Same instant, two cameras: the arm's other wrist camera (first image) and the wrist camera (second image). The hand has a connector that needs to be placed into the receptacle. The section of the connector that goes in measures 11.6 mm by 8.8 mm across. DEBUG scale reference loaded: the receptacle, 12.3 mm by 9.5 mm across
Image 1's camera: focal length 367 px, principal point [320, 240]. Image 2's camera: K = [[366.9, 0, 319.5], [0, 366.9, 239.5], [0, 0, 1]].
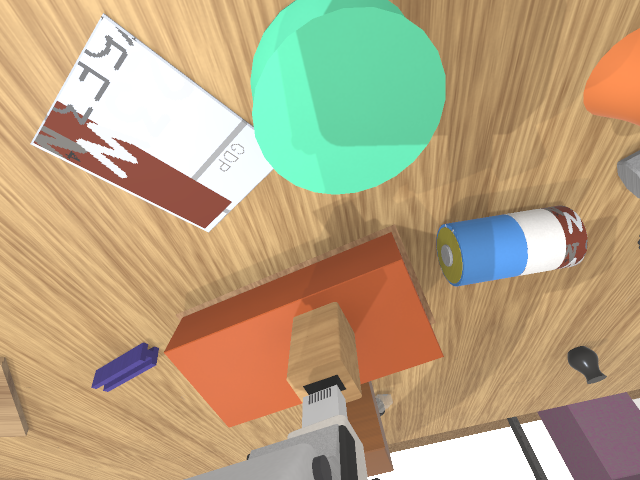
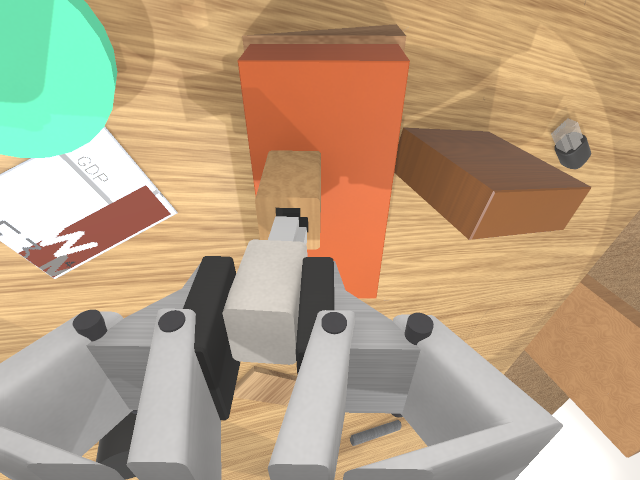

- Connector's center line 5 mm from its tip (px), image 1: [324, 410]
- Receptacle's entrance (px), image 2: [288, 224]
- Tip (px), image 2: [288, 233]
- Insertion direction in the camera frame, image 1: [0.00, -0.44, 0.90]
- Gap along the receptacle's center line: 3.7 mm
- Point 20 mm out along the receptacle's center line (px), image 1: [325, 446]
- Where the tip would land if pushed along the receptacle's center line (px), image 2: [289, 225]
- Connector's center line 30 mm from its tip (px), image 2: [268, 308]
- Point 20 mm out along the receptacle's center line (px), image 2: [282, 271]
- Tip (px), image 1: [324, 397]
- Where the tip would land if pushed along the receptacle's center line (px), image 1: [324, 388]
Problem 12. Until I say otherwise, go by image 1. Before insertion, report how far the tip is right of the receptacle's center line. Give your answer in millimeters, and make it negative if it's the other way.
-0.2
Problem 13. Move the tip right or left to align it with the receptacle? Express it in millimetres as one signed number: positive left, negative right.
-0.2
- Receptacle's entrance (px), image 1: [324, 387]
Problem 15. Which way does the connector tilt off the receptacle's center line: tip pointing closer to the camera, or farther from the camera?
Farther
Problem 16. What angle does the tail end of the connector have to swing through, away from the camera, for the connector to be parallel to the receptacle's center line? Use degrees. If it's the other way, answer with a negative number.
4
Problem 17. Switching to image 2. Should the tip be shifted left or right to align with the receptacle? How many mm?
Left, 0.1 mm
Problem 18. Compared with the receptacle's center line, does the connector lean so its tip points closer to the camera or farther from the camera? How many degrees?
Farther, 2 degrees
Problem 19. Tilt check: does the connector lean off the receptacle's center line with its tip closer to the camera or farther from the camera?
Farther
